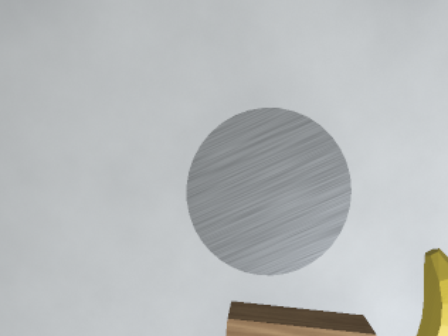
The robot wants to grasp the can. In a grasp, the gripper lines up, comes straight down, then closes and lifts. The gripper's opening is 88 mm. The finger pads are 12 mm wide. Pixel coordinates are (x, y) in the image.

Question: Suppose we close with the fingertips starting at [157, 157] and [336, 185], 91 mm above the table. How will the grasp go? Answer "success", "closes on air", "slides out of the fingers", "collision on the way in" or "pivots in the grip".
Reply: collision on the way in
